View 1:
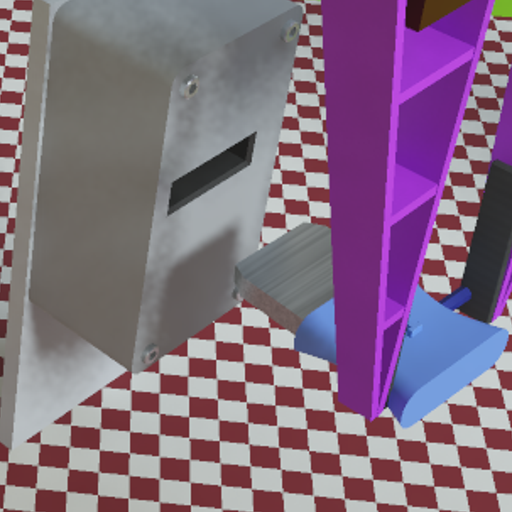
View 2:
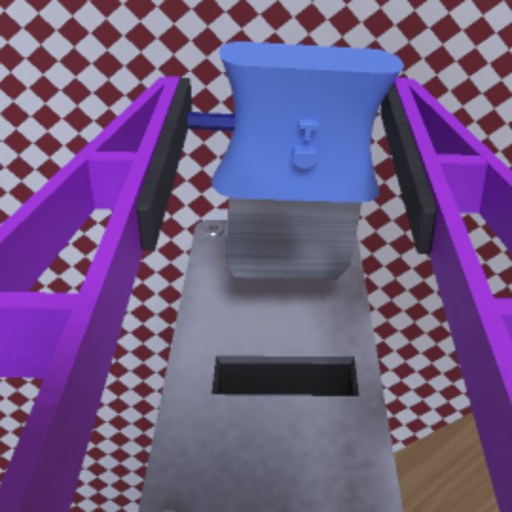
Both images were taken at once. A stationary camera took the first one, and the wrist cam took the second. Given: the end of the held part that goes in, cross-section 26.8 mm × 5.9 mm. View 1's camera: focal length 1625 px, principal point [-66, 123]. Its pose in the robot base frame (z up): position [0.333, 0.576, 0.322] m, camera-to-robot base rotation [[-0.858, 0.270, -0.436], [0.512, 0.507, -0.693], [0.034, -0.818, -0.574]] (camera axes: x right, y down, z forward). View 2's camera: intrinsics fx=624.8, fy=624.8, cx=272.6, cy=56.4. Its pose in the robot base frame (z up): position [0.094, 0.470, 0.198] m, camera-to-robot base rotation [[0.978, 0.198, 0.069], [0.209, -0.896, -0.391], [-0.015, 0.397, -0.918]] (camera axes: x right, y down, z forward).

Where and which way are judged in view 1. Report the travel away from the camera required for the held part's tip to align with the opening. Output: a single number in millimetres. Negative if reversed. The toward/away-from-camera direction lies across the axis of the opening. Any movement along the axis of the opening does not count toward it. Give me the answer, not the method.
-7.5

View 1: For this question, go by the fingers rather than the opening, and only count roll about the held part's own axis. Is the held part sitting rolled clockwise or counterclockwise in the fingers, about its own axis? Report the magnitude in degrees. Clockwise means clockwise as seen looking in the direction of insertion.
4.7° counterclockwise

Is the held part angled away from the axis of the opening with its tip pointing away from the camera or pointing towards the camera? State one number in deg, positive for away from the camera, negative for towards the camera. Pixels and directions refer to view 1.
4.4

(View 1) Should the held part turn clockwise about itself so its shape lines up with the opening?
yes

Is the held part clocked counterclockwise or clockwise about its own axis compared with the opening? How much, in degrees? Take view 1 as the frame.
4.3° counterclockwise

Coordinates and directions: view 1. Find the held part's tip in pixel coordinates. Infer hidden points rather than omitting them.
[269, 250]

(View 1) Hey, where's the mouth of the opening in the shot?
[212, 173]

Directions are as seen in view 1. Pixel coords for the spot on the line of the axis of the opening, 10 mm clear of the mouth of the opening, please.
[247, 193]

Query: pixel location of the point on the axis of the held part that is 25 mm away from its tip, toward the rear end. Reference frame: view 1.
[355, 309]

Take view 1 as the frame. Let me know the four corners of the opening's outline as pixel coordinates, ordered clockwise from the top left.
[174, 184], [253, 135], [248, 162], [170, 211]

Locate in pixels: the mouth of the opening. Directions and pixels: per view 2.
[285, 375]

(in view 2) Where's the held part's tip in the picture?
[285, 270]

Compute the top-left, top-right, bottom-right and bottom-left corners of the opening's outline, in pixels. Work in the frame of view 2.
[220, 359], [350, 360], [354, 391], [216, 390]

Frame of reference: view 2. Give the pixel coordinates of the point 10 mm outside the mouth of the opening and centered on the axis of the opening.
[285, 340]

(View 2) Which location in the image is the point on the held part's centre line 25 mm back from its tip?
[297, 175]

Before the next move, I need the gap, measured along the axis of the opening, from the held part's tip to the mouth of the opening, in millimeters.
18.3

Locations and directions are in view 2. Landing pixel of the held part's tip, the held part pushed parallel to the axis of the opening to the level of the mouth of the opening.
[285, 332]

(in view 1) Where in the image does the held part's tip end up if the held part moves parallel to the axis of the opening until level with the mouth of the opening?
[205, 212]

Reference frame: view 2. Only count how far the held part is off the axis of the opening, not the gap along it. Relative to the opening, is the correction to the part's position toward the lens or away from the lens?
Toward the lens
